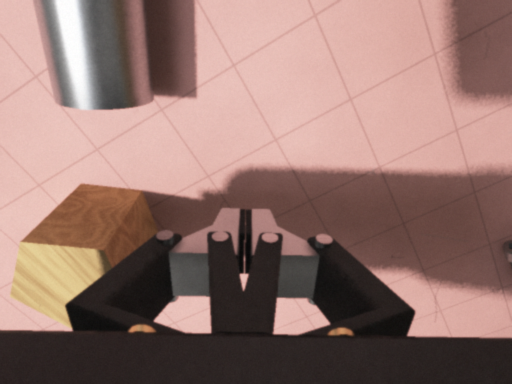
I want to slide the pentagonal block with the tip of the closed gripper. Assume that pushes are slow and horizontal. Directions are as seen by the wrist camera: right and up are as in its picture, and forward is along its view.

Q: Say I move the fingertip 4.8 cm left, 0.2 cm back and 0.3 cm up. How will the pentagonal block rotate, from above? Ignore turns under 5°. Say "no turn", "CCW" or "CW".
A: CCW
